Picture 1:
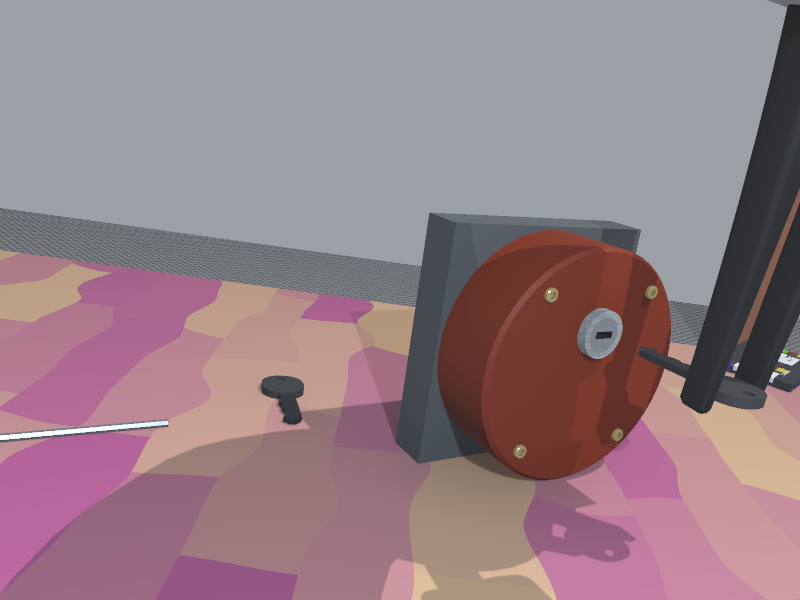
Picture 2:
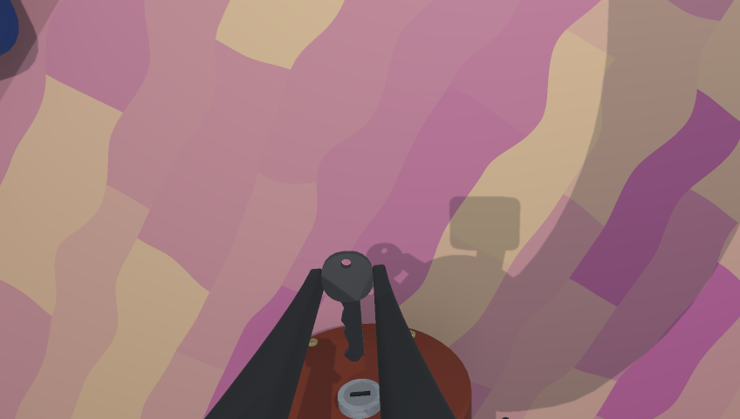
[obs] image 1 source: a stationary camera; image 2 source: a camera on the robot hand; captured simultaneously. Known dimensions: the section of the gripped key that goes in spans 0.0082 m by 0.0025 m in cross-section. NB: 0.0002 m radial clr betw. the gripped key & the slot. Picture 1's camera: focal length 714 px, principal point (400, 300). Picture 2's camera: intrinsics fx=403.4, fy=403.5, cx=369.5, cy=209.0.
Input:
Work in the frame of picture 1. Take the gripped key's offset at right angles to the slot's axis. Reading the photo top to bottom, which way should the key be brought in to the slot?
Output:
Toward the bottom

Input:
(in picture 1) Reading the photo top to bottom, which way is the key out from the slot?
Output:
Toward the top

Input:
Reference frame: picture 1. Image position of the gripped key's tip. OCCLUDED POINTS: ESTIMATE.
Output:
(641, 349)

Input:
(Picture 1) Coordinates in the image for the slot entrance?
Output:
(603, 335)

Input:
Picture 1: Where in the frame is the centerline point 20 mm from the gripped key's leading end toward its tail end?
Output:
(686, 370)

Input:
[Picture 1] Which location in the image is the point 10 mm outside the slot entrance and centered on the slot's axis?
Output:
(623, 344)

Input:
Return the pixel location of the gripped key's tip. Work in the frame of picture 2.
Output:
(354, 359)

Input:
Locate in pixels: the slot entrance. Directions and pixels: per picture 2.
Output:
(360, 393)

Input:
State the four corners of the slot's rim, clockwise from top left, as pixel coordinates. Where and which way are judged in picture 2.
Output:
(350, 392), (370, 390), (370, 395), (350, 397)

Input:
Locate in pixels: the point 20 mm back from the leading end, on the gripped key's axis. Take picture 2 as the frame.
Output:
(350, 315)

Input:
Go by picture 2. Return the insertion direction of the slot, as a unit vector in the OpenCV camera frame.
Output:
[0.07, 0.97, 0.25]

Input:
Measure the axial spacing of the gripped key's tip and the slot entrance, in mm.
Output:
17.2

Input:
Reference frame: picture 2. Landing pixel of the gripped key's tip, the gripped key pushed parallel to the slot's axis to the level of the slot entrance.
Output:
(357, 395)

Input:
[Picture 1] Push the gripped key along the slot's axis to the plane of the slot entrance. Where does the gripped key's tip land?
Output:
(606, 333)
